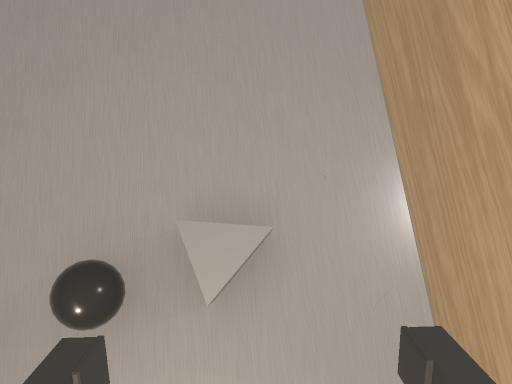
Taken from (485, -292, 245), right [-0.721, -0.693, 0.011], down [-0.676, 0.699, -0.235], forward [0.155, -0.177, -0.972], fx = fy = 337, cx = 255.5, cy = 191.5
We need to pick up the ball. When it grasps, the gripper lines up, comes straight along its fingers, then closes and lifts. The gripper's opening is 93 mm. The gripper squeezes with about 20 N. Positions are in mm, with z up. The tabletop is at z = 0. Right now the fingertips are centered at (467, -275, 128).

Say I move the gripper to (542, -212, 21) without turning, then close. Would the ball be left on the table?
No
